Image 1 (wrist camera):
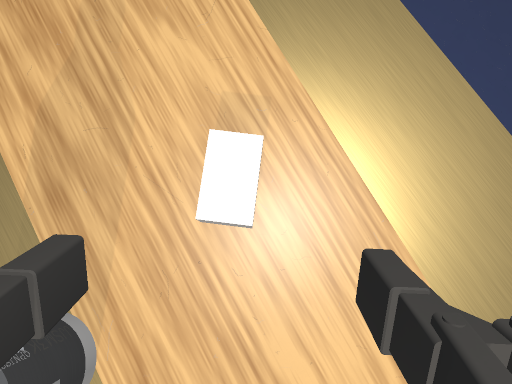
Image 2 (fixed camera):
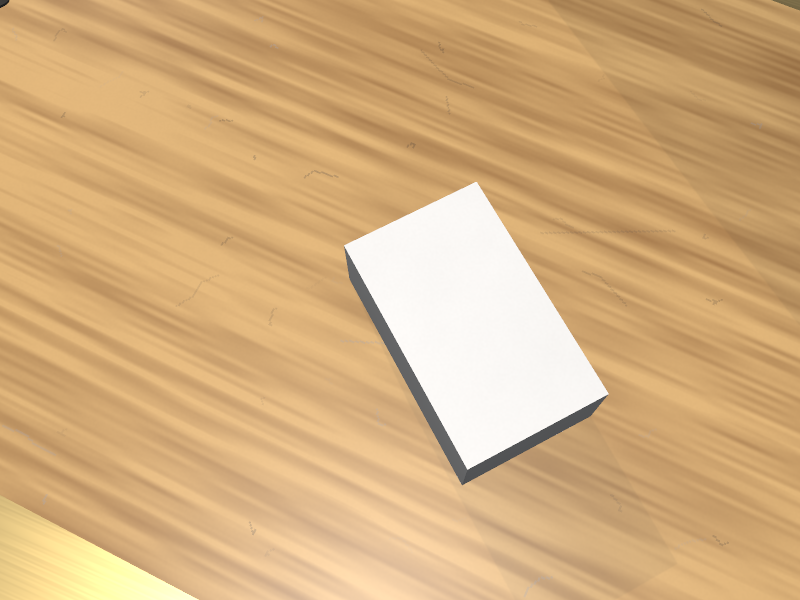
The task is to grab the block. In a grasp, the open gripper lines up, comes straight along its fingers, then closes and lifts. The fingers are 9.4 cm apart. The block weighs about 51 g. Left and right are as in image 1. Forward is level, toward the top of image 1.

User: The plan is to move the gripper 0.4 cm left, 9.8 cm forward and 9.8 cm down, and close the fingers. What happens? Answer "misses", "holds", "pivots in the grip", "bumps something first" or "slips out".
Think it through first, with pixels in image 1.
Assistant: Open fingertips: (164, 115) and (299, 121)
Their height above the table: 2.6 cm
Way in: clear.
The fingers overlap it by 0.2 cm from their tips.
They meet a corner or a slope.
That's too steep for friction to hold.
Answer: slips out

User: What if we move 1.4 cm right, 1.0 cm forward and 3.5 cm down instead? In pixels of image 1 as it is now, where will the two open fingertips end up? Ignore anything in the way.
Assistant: (157, 238) and (362, 247)

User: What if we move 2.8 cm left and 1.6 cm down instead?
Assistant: (35, 262) and (274, 273)

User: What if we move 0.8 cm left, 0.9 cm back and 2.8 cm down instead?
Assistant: (99, 283) and (320, 293)

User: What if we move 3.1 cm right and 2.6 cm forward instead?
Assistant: (181, 190) and (440, 202)

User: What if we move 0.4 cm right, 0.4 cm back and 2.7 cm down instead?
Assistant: (126, 270) and (346, 281)

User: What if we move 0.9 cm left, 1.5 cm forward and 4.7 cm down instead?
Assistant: (119, 230) and (309, 238)

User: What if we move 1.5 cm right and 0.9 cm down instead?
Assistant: (139, 263) and (390, 274)
